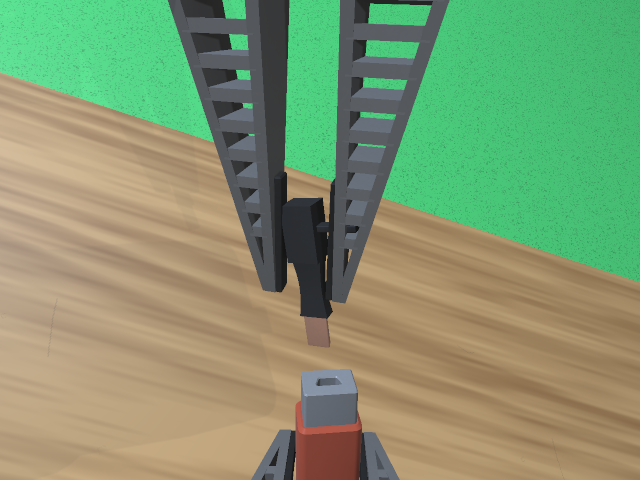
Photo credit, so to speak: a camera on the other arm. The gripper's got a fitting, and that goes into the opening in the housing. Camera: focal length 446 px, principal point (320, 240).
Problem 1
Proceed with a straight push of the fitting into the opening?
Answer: No. Swing the fitting's back end 7.6° right, pivoting on its tip. Roll it 29.7° counterclockwise, as seen from its back end. Move the fitting 2.4 mm right and 3.6 mm towards the camera. Then slide it straight in.
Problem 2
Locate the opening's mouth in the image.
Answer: (328, 380)
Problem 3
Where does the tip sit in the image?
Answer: (320, 343)
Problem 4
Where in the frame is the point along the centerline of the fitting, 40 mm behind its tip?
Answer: (301, 202)
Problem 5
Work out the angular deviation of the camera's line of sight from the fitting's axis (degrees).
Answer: 58.3°
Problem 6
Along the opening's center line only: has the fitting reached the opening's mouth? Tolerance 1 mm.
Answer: No
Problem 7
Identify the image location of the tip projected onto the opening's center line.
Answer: (329, 350)
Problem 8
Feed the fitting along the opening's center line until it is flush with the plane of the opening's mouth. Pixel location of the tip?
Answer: (320, 372)
